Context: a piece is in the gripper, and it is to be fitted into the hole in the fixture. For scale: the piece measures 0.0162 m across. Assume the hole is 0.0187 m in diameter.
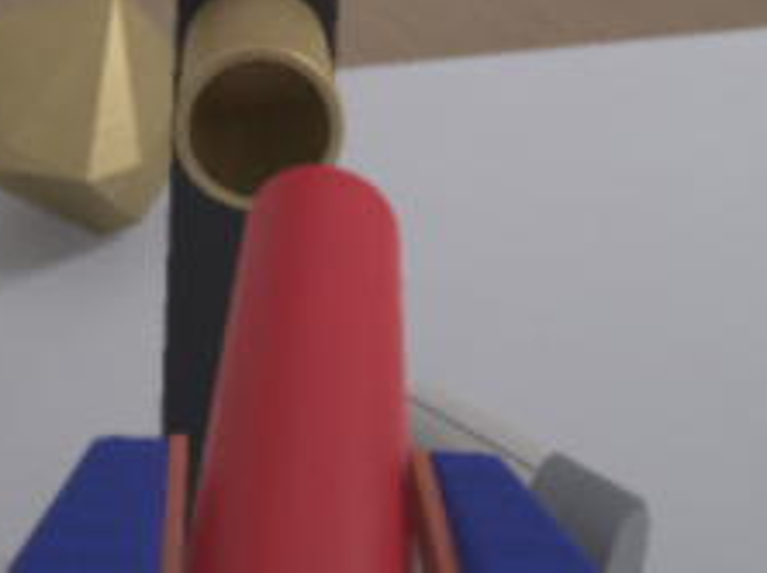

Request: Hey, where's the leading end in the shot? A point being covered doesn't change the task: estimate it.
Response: (322, 234)
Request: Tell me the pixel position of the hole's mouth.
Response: (259, 129)
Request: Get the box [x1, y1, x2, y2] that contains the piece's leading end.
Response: [246, 164, 399, 301]
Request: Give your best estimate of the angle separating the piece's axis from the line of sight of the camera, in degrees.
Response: 36.4°
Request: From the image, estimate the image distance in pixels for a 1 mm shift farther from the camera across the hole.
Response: 7.5
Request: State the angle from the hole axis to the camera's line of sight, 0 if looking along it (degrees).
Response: 24.1°
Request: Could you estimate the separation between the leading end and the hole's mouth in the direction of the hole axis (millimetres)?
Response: 25.2 mm
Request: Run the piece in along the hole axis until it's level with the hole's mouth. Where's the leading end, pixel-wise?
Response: (305, 129)
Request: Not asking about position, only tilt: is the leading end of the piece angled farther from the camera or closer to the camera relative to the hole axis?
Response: closer
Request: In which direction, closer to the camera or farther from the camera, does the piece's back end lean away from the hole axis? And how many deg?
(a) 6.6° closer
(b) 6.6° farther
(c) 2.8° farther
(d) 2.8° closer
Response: b
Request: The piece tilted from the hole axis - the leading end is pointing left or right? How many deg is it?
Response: right, 8.2°
